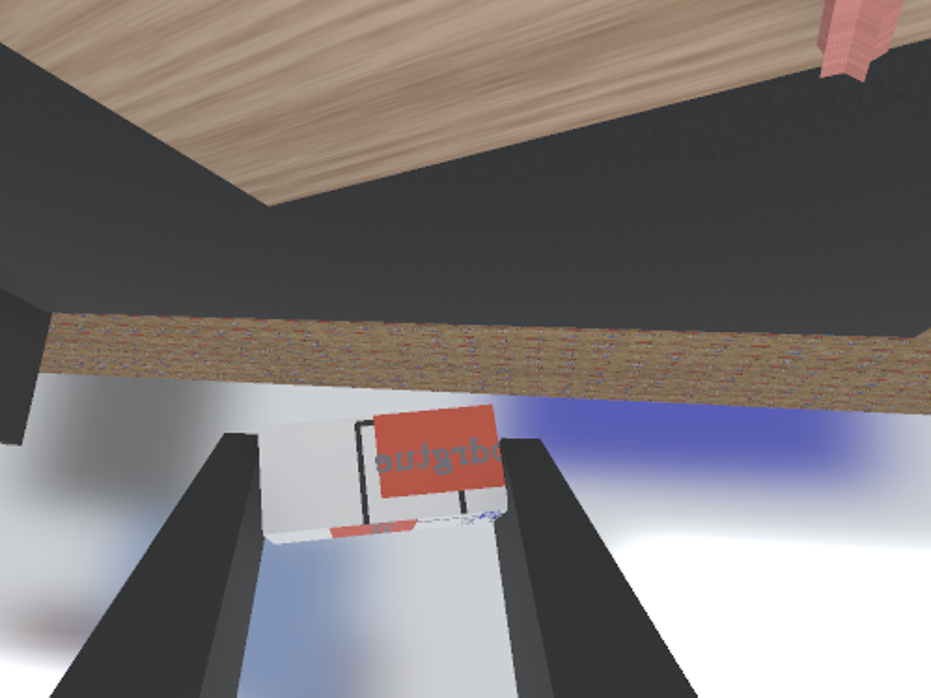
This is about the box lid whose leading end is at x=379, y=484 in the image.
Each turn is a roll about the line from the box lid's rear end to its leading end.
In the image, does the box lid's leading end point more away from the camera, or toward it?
away
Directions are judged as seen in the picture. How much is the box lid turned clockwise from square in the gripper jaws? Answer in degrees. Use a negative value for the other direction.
-7
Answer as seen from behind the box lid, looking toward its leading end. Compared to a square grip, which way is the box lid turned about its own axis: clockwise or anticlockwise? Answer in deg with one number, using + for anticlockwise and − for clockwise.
7
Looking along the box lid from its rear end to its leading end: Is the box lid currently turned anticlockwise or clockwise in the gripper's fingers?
anticlockwise
